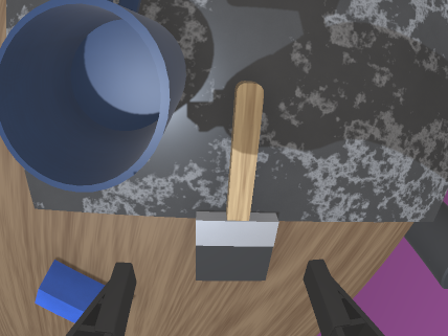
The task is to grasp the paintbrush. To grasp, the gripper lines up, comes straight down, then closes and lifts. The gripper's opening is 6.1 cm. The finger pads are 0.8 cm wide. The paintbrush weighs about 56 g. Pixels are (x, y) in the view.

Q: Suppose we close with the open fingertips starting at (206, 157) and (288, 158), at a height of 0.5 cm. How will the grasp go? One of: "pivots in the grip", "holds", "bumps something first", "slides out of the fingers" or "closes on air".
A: holds
